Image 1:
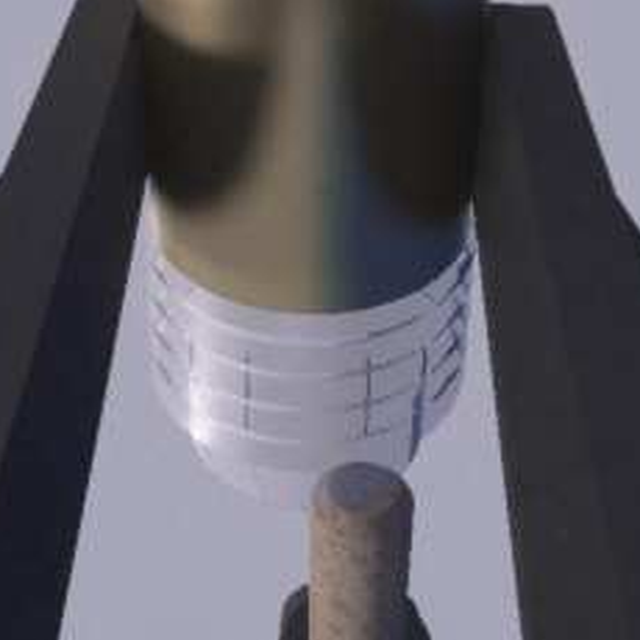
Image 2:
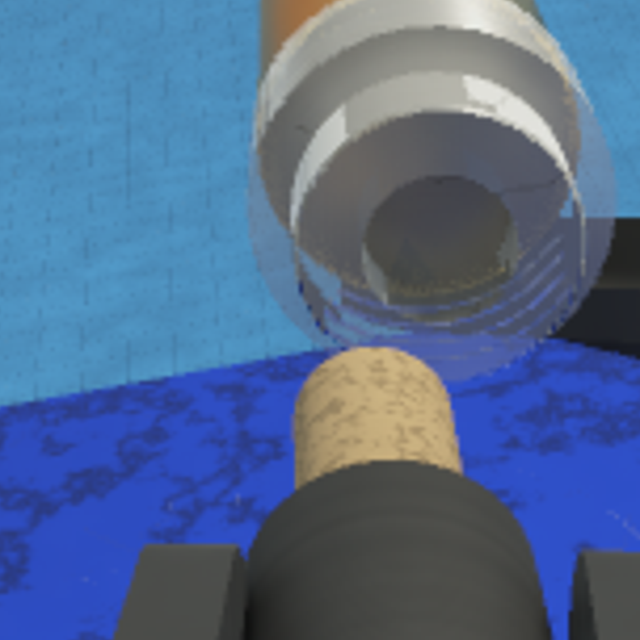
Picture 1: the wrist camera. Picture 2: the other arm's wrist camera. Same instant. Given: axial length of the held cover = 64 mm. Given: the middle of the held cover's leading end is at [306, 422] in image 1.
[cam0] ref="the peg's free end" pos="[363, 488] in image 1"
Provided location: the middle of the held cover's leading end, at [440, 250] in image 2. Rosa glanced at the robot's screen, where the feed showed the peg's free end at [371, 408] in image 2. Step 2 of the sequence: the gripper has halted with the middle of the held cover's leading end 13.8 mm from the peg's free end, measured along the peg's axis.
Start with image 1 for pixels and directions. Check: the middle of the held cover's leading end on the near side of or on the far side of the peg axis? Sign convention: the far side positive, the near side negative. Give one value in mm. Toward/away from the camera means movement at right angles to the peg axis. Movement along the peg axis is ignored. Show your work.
Image 1: leading end at [306, 422], peg at [363, 488]
Image 2: leading end at [440, 250], peg at [371, 408]
Let g be the gap along the axis, d the offset away from image 1's camera, and s the offset to the right in image 1
s ≈ -5.5 mm
In image 1 it looks 5.3 mm out along the axis: 0.68 g + 0.73 d + 0.02 s = 5.3
In image 2 it looks 5.8 mm across the axis (right is positive): -1.0 d - 0.09 s = 5.8
Solving: g = 13.7 mm, d = -5.3 mm
Answer: -5.3

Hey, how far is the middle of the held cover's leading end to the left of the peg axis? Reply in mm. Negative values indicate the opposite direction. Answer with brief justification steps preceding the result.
Leading end at [306, 422], peg at [363, 488]
Gap along the axis ≈ 13.8 mm
Pushed straight on, it lands at [304, 530]
Its miss has a component of 57.5 px left
Scale that way ≈ 10.46 px/mm
Offset = 57.5 / 10.46 = 5.5 mm
Answer: 5.5

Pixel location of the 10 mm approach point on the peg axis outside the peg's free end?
[367, 412]

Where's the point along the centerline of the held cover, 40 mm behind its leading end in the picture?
[313, 26]

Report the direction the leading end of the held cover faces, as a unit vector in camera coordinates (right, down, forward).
[-0.01, 0.87, 0.50]

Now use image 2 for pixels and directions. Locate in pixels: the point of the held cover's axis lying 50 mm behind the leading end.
[400, 52]

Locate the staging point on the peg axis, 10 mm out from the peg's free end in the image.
[365, 347]

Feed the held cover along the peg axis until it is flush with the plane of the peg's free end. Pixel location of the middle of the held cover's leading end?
[456, 328]
